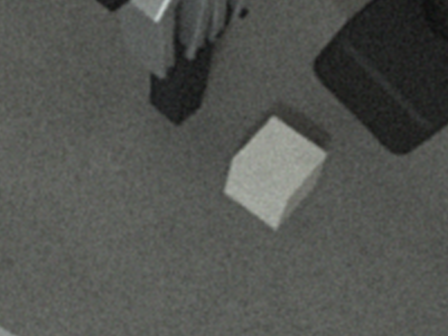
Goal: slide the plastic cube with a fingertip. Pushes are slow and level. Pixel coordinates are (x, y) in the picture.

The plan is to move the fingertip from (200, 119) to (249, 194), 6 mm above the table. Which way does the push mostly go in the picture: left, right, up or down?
down

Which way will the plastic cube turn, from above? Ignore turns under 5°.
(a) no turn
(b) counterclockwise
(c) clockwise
b
